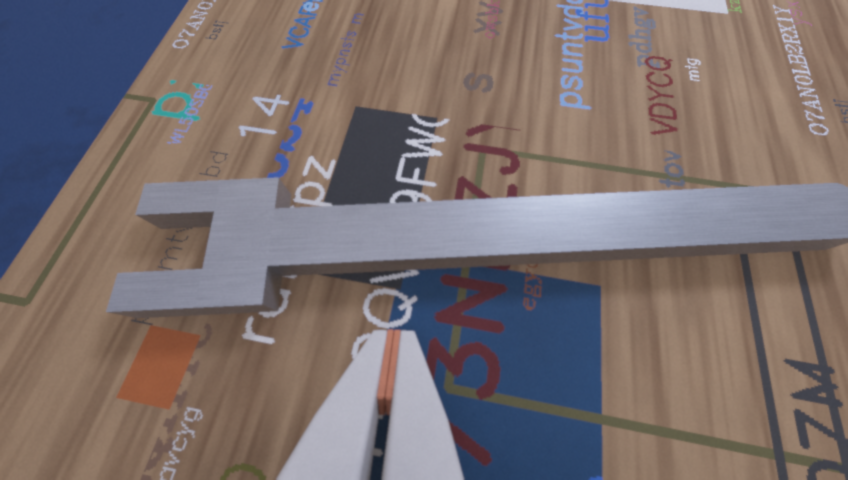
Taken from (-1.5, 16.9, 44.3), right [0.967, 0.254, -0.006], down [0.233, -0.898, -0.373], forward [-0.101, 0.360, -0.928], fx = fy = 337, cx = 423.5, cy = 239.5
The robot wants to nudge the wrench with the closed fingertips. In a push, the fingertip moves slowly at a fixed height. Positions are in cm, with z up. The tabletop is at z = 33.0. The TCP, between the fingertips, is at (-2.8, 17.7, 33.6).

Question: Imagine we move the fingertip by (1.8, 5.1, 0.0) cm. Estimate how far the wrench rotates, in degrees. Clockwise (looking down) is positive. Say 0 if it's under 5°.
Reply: 0
